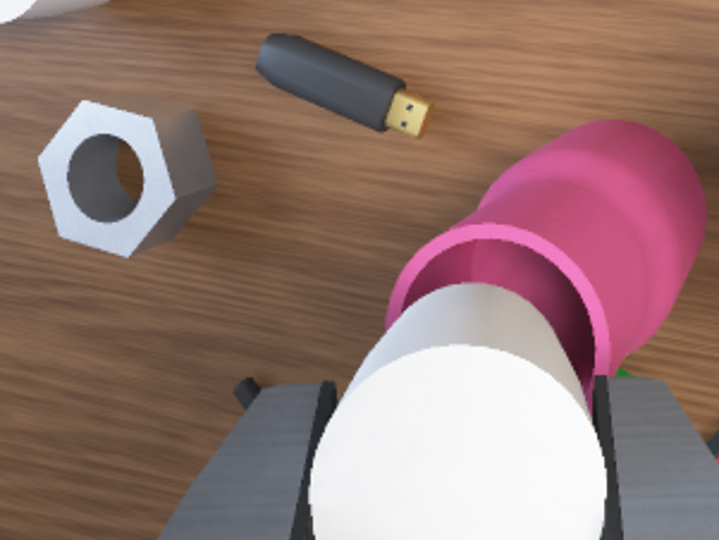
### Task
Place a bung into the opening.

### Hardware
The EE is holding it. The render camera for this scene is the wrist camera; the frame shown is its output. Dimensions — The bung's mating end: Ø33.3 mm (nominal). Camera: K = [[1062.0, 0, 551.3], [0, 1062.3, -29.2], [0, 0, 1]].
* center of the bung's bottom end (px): (471, 376)
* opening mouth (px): (494, 341)
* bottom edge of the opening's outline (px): (494, 444)
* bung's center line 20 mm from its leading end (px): (465, 432)
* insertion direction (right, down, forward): [0.26, 0.00, 0.97]
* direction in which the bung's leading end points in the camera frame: [-0.04, 0.01, 1.00]
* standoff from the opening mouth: 12.6 mm
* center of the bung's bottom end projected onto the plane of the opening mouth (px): (496, 348)

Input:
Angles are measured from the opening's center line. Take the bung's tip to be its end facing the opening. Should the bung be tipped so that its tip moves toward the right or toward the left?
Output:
Its tip should move toward the right.

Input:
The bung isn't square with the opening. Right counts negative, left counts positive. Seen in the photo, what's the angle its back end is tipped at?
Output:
-17°

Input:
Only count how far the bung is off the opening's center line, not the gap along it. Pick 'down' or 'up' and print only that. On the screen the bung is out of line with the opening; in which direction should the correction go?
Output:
up

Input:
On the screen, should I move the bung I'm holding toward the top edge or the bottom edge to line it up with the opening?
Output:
top
